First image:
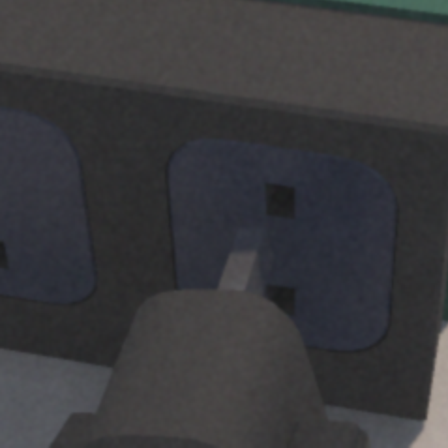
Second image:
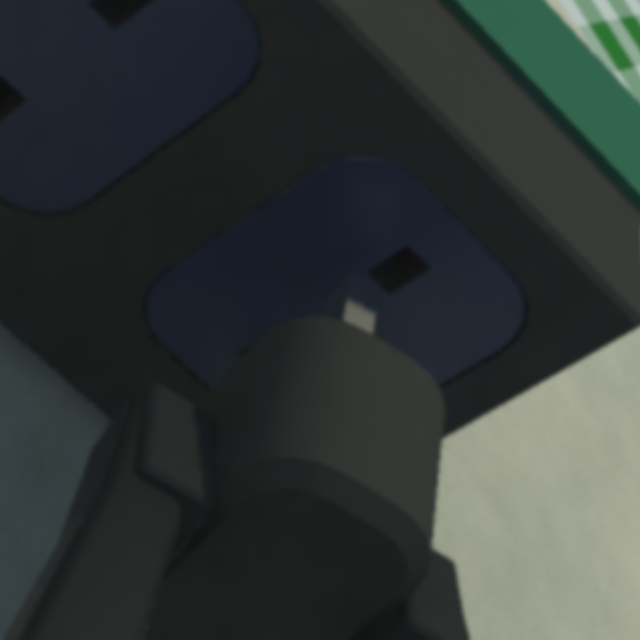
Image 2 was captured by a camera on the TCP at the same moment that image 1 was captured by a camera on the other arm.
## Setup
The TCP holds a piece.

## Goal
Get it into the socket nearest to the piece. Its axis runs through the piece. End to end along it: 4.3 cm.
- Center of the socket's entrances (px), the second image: [331, 312]
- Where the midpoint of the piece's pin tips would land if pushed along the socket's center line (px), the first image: [280, 273]
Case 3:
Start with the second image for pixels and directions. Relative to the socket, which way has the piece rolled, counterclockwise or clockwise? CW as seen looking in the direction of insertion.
Counterclockwise
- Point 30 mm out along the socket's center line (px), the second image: [299, 485]
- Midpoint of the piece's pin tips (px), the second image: [299, 348]
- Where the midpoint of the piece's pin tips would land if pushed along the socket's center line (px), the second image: [303, 329]
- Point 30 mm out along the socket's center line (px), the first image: [229, 421]
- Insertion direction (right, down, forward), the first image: [0.18, -0.58, 0.80]
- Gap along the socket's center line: 4 mm
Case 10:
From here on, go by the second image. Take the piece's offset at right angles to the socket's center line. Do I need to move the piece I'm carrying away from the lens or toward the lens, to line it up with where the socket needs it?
I need to move it toward the lens.
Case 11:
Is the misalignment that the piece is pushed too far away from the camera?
Yes
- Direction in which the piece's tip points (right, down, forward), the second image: [0.15, -0.52, 0.84]
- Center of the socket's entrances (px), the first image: [280, 252]
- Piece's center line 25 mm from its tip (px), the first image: [232, 434]
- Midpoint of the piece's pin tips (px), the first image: [275, 291]
